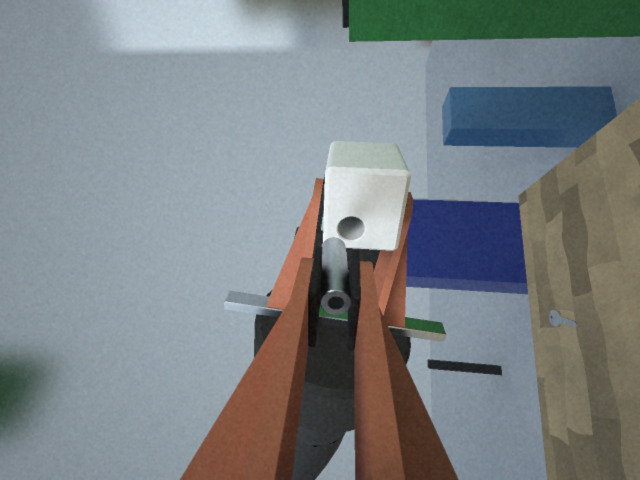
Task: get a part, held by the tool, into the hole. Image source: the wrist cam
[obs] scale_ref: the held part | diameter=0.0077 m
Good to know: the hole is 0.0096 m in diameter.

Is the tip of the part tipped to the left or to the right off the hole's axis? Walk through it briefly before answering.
Tip at (333, 247)
20 mm back along its center line: (335, 285)
If it were straight, that would be at (330, 289)
The difference has a component of 4.7 px to the right
At about 3.78 px/mm, that's 4.7 / 3.78 = 1.2 mm
Its rear end leans asin(1.2 / 20) = 3° that way, so its tip points to the left
Answer: Left
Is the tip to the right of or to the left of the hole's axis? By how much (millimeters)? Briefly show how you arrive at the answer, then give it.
Tip at (333, 247), hole at (351, 229)
Gap along the axis ≈ 13.2 mm
Pushed straight in, it lands at (335, 227)
Its miss has a component of 16.2 px to the left
Scale that way ≈ 2.83 px/mm
Offset = 16.2 / 2.83 = 5.7 mm
Answer: 5.7 mm left
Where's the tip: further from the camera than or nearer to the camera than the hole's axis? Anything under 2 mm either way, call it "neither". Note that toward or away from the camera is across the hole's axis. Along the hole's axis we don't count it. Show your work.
Tip at (333, 247), hole at (351, 229)
Gap along the axis ≈ 13.2 mm
Pushed straight in, it lands at (335, 227)
Its miss has a component of 1.6 px nearer to the camera
Scale that way ≈ 2.45 px/mm
Offset = 1.6 / 2.45 = 0.7 mm
Answer: neither
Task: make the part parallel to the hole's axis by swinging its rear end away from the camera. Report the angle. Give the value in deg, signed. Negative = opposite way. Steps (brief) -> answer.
If it were straight, the part would be seen about 34° from end-on
It's seen about 30° from end-on
Its rear end leans 34 - 30 = 4° nearer to the camera, so its tip points further from the camera
Answer: 4
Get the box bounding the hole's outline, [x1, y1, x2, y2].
[337, 217, 365, 240]
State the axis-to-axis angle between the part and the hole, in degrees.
6
